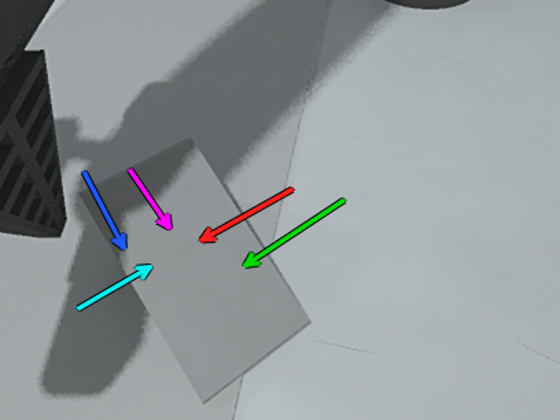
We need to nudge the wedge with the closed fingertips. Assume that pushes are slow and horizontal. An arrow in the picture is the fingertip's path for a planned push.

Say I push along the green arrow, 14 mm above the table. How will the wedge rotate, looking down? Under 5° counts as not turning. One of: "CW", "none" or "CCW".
CW
